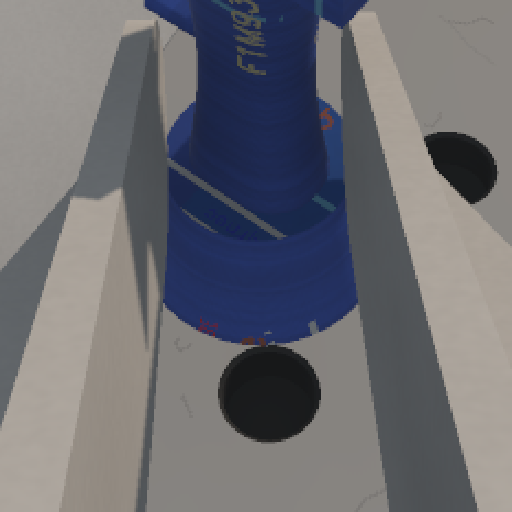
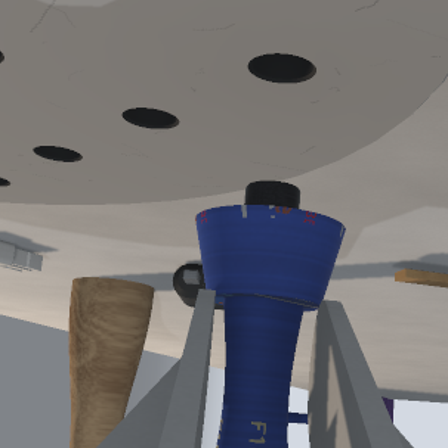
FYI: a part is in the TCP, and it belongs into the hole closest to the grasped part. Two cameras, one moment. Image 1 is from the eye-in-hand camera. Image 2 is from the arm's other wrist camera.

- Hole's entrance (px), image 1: (269, 392)
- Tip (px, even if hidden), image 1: (262, 266)
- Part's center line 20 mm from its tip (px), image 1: (258, 143)
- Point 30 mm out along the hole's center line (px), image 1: (264, 234)
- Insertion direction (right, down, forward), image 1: [0.02, 0.72, 0.70]
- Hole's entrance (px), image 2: (282, 69)
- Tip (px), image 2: (273, 188)
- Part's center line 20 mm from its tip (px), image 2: (263, 315)
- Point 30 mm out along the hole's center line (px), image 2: (267, 256)
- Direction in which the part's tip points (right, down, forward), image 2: [0.08, -0.97, 0.23]
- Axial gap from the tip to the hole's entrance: 18.4 mm
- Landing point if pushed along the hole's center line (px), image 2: (282, 79)
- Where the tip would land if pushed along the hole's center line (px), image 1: (264, 358)
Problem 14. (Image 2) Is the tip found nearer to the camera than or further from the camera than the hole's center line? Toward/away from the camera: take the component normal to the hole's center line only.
Further
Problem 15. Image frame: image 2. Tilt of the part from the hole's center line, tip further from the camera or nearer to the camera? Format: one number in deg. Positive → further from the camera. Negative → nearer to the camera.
0
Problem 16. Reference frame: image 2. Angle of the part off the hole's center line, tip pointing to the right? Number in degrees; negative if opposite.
0
